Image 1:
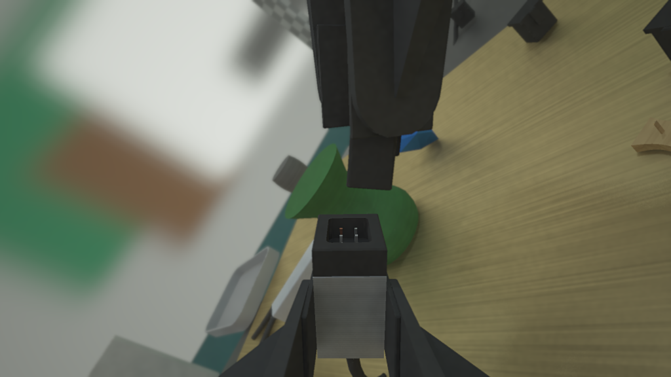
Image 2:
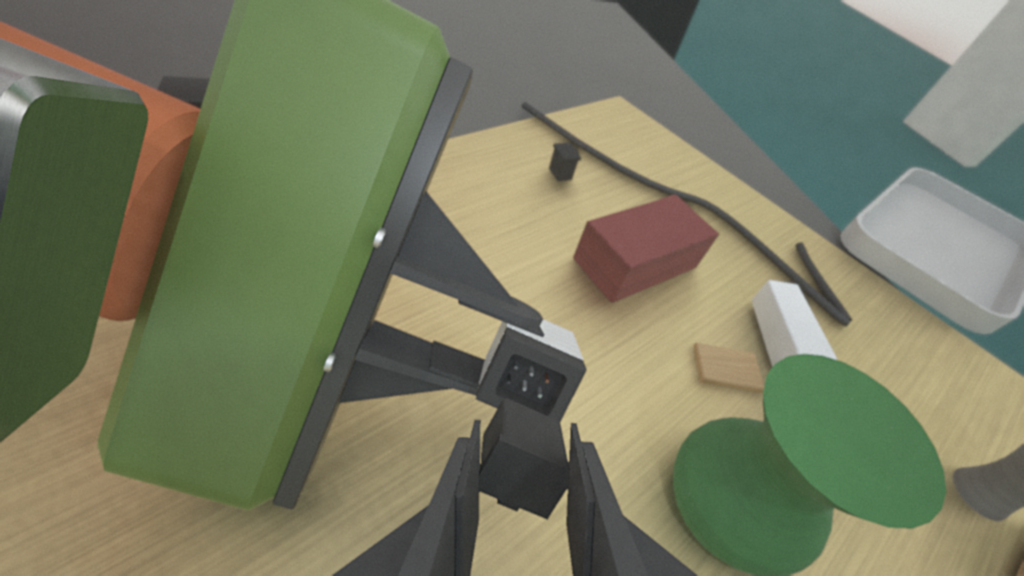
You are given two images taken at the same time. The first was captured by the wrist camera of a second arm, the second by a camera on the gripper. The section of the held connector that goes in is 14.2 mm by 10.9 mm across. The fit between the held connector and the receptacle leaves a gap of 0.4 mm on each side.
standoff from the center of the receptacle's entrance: 13.2 mm
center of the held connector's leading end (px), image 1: (368, 182)
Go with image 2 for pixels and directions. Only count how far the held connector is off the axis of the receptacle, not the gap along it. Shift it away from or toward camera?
Toward
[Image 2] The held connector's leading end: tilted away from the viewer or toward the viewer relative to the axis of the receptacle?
toward
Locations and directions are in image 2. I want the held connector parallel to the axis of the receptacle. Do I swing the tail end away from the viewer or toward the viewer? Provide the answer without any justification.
toward
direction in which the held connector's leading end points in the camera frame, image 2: [-0.01, -0.28, 0.96]
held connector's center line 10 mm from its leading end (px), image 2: (523, 458)
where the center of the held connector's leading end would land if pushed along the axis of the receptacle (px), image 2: (522, 403)
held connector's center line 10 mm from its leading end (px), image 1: (371, 143)
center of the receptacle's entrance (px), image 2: (530, 385)
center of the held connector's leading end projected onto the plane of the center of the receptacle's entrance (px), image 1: (367, 228)
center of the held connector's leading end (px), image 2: (521, 429)
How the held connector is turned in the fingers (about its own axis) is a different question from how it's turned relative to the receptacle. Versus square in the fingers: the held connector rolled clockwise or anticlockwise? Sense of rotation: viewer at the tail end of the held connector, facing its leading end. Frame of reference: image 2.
clockwise
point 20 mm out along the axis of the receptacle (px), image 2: (532, 423)
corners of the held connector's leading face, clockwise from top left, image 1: (347, 175), (386, 178), (392, 191), (346, 187)
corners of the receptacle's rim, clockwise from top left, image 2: (512, 352), (569, 376), (548, 418), (492, 393)
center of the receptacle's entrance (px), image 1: (348, 229)
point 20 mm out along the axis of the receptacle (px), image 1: (347, 157)
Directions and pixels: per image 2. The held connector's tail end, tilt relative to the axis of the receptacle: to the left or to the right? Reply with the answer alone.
right
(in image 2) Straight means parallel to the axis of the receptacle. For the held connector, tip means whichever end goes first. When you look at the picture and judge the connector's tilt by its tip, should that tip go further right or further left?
The tip should go further right.
